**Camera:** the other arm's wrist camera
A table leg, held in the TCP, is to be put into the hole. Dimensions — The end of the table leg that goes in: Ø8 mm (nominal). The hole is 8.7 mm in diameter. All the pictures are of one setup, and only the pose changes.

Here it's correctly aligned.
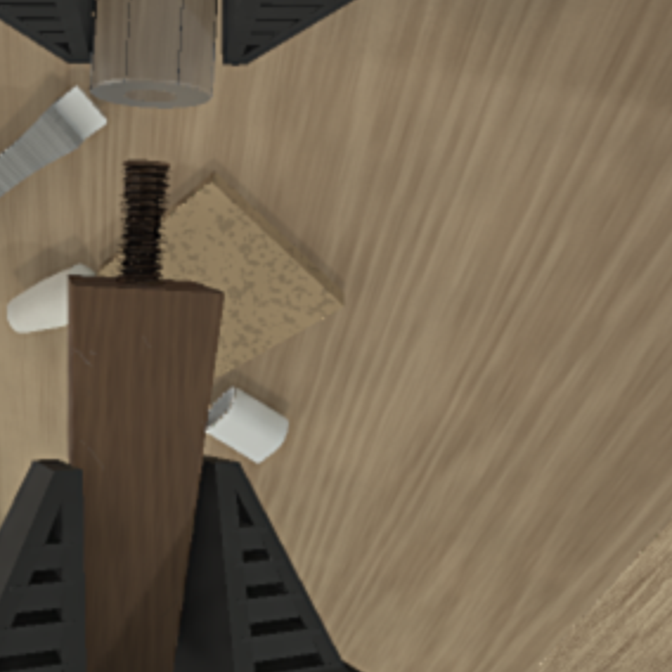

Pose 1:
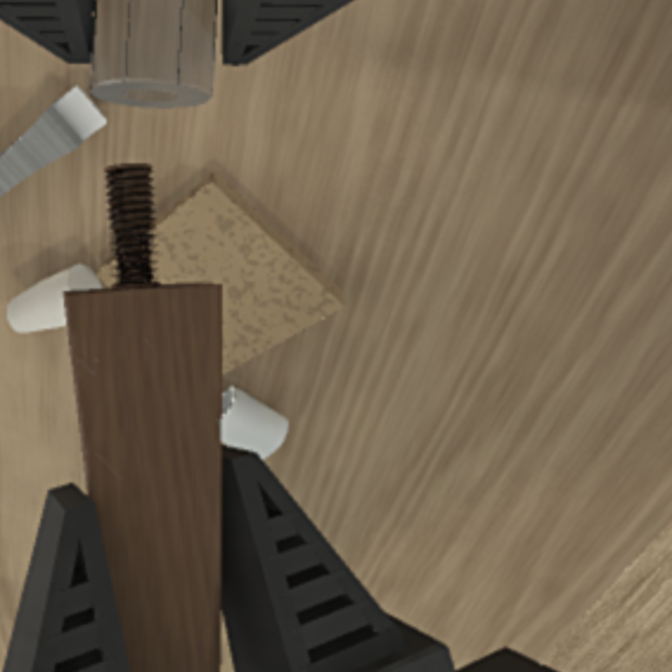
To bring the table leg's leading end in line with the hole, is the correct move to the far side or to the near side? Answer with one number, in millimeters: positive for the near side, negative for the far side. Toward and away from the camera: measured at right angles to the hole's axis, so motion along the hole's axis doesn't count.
-0.2
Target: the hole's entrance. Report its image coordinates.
[150, 96]

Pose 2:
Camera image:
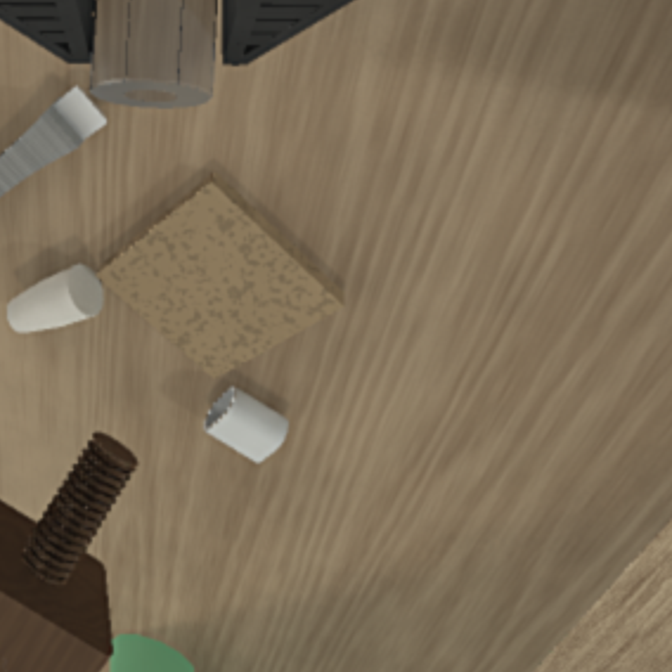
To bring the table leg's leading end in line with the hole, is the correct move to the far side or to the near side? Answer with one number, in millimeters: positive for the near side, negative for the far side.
-7.2
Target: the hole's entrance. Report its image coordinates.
[150, 96]

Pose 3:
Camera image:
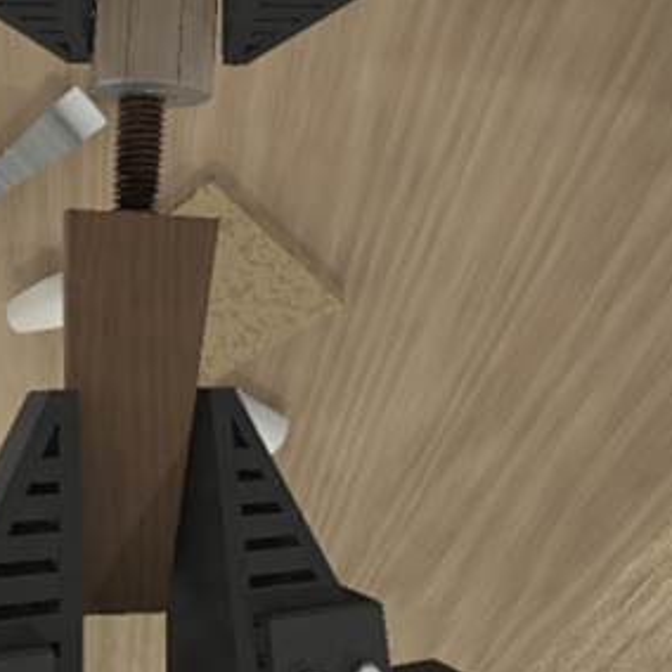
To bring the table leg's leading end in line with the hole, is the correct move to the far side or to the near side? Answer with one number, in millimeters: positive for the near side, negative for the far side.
-0.1
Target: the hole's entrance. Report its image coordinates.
[150, 96]

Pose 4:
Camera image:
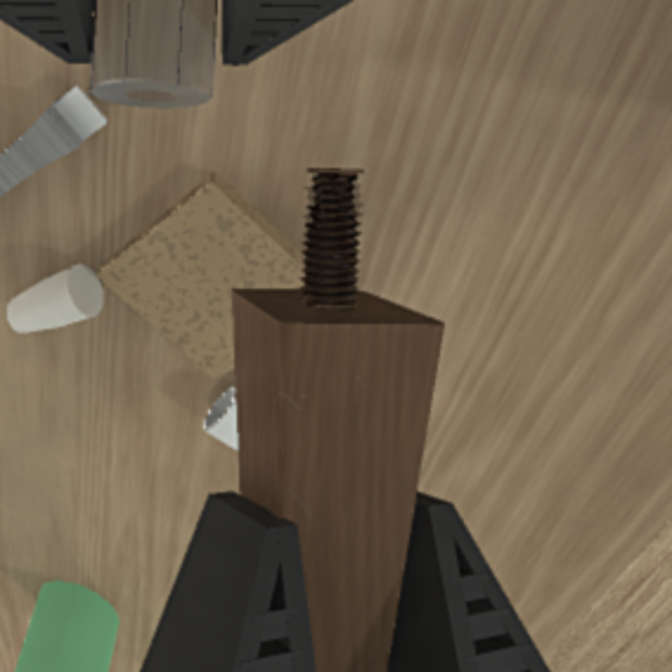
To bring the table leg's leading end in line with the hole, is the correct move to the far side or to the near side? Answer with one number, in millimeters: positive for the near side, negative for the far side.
-8.6
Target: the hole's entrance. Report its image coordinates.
[150, 96]

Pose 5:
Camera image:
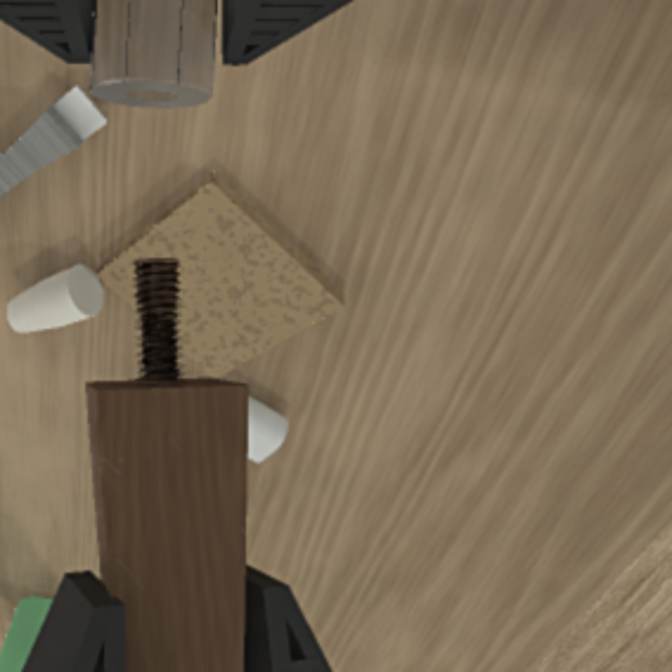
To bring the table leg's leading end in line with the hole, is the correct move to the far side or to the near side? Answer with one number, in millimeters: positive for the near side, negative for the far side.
3.1
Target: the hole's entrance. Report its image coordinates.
[150, 96]
